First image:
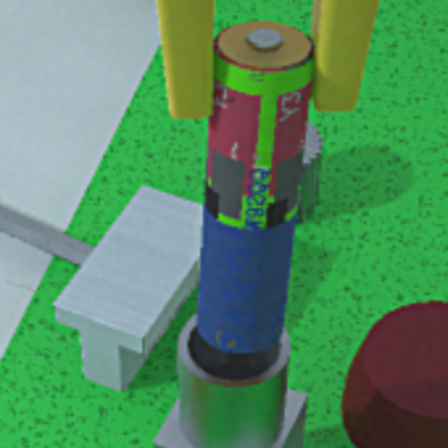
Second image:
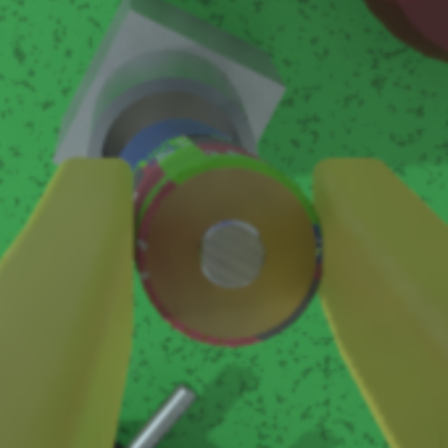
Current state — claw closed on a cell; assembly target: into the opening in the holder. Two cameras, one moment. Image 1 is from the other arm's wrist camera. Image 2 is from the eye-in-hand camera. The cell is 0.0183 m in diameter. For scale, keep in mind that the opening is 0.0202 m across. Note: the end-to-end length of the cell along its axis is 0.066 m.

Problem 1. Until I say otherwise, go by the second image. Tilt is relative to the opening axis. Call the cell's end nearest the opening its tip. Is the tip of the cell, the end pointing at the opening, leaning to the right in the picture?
No
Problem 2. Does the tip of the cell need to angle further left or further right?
Further right
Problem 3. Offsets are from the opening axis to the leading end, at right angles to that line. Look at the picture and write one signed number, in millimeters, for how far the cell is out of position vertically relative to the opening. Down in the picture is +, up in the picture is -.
+1.6 mm
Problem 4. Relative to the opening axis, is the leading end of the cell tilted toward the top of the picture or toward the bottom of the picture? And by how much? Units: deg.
Down, 7.9 degrees
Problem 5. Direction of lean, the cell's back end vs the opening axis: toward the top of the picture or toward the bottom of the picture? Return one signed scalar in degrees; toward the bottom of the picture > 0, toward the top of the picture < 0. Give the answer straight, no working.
-7.9
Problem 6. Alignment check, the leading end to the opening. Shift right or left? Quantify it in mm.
Left, 0.8 mm
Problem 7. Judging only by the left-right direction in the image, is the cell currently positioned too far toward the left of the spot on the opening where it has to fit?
No
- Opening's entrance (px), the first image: (234,344)
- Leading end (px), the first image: (239,326)
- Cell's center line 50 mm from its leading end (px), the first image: (258,117)
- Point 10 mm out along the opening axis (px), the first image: (235,312)
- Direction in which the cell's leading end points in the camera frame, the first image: [-0.01, 0.71, 0.70]
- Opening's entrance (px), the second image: (172,161)
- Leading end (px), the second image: (179,185)
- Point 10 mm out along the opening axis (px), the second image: (173,177)
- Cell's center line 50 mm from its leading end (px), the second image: (215,232)
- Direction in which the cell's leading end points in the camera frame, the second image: [0.00, 0.01, 1.00]
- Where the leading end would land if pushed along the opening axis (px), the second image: (178,172)
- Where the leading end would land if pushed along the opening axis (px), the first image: (238,350)
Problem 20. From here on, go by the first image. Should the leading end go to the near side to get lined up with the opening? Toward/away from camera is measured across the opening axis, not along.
No
